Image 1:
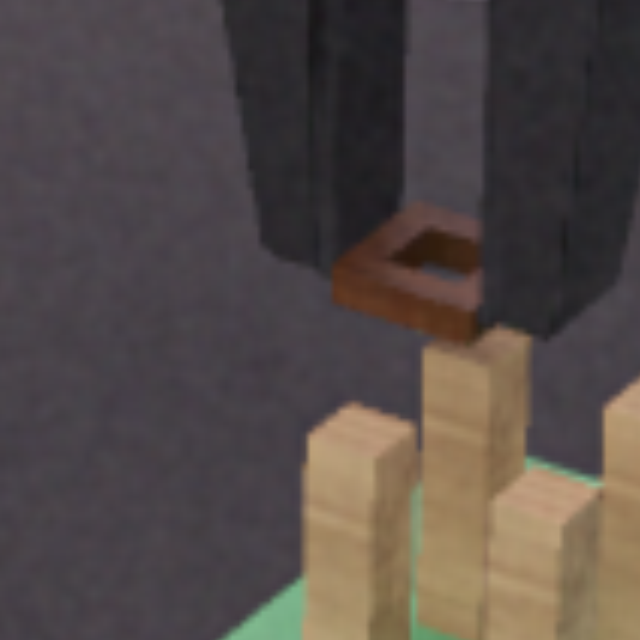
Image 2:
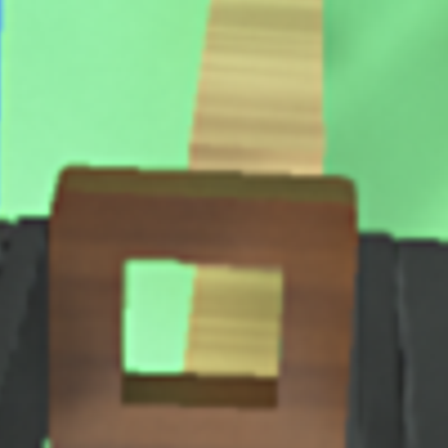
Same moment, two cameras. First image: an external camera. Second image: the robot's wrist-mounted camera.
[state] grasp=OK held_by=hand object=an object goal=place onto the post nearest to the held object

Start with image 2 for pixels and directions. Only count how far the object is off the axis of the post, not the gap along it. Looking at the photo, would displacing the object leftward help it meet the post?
No
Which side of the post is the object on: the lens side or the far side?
the far side
